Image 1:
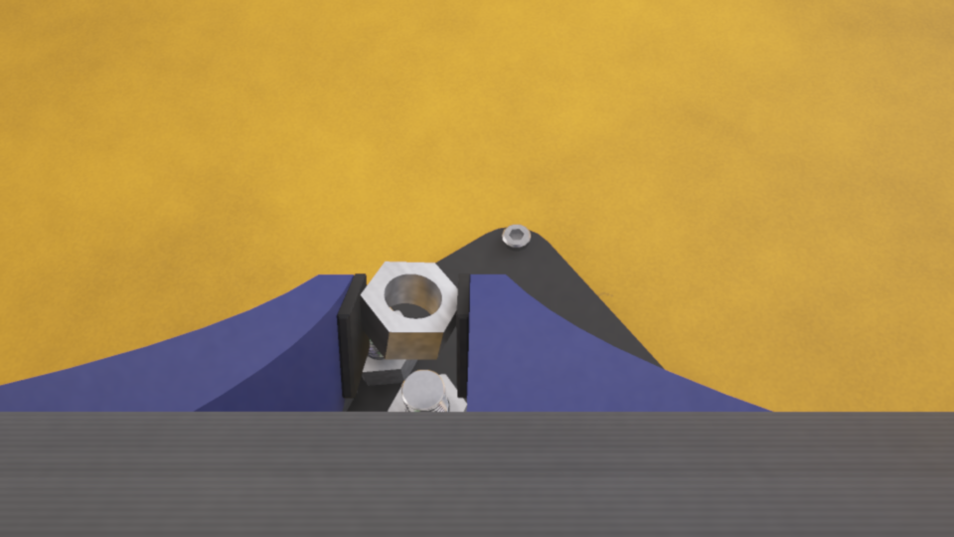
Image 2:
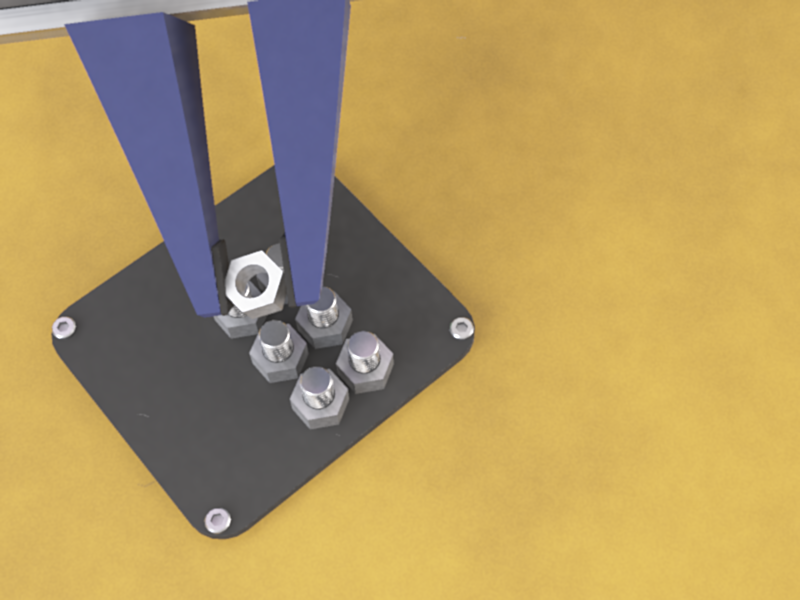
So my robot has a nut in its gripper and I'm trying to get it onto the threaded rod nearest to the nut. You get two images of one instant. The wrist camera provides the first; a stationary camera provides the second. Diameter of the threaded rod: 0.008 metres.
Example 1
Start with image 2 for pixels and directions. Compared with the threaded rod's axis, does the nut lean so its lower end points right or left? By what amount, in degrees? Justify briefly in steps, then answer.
Lower end at (261, 289)
10 mm back along its center line: (247, 277)
If it were straight, that would be at (256, 268)
The difference has a component of 10.9 px left
At about 4.46 px/mm, that's 10.9 / 4.46 = 2.4 mm
Its tail end leans asin(2.4 / 10) = 14° that way, so its lower end points right
=> Right, 14°
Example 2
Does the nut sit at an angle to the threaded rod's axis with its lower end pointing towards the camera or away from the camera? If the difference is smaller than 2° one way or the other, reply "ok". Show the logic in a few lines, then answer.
Lower end at (261, 289)
10 mm back along its center line: (247, 277)
If it were straight, that would be at (256, 268)
The difference has a component of 5.0 px towards the camera
At about 3.84 px/mm, that's 5.0 / 3.84 = 1.3 mm
Its tail end leans asin(1.3 / 10) = 7° that way, so its lower end points away from the camera
=> Away
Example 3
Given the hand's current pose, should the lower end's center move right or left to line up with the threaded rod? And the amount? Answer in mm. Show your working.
Lower end at (261, 289), threaded rod at (274, 333)
Gap along the axis ≈ 23.7 mm
Pushed straight on, it lands at (273, 333)
Its miss has a component of 0.1 px left
Scale that way ≈ 3.99 px/mm
Offset = 0.1 / 3.99 = 0.0 mm
=> 0.0 mm
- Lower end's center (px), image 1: (407, 325)
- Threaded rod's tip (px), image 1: (423, 389)
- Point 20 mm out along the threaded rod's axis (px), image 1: (410, 336)
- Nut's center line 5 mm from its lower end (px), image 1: (411, 303)
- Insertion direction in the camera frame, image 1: [0.04, 0.54, 0.84]
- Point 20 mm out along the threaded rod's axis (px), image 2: (264, 296)
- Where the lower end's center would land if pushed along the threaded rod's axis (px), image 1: (423, 388)
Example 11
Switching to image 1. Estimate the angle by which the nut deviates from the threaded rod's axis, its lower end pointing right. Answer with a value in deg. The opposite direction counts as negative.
-15
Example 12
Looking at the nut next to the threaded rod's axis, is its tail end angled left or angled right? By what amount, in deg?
Right, 15°
